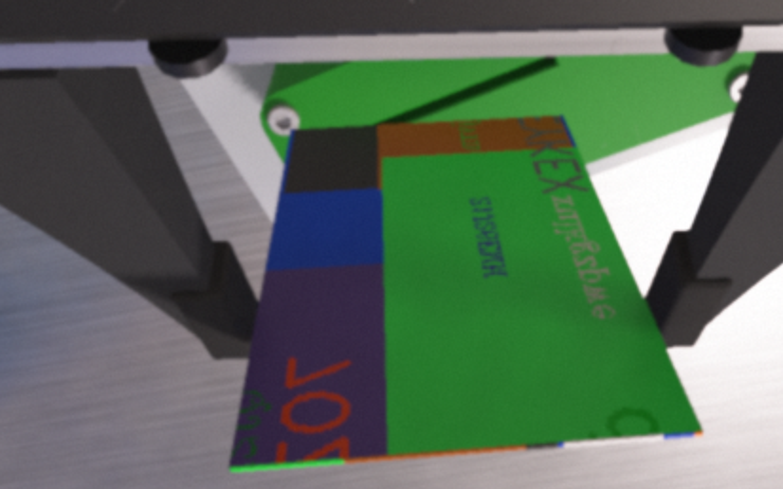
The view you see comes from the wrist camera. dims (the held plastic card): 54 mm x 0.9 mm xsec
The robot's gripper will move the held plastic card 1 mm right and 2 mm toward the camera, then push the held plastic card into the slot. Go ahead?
Not yet. That move goes the wrong way. Turn the held plastic card 20 degrees counterclockwise, as seen from its back end. Move the held plastic card 1 mm right and 2 mm away from the camera. Then guide it straight in.
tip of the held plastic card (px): (428, 123)
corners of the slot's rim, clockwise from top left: (312, 148), (552, 54), (555, 64), (317, 157)
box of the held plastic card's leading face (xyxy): [297, 114, 555, 132]
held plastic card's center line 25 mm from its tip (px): (436, 186)
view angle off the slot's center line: 24 degrees
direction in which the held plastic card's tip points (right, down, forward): [-0.08, -0.66, 0.74]
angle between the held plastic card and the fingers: 68 degrees
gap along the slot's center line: 12 mm
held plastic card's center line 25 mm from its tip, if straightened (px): (431, 187)
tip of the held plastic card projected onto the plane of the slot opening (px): (426, 97)
